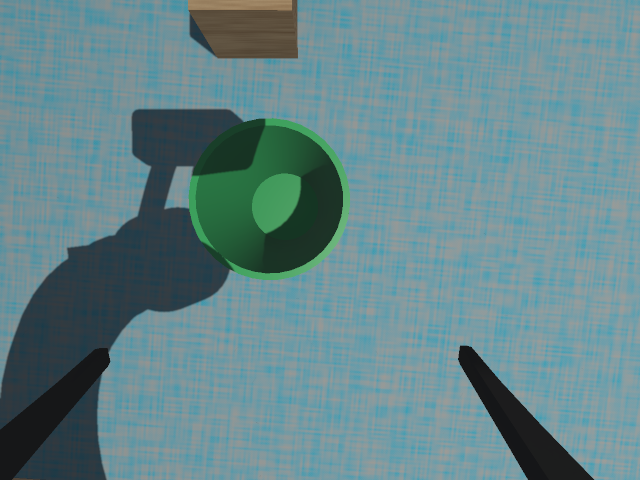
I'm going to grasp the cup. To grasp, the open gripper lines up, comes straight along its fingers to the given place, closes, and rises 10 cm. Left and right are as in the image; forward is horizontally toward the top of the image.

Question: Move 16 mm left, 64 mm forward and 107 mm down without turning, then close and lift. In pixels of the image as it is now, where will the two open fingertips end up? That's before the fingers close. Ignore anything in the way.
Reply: (182, 181) and (364, 181)

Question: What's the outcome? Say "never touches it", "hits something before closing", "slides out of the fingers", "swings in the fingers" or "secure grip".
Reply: secure grip

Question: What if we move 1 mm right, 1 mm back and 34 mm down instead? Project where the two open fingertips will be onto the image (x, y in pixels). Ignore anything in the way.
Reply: (161, 325) and (429, 324)
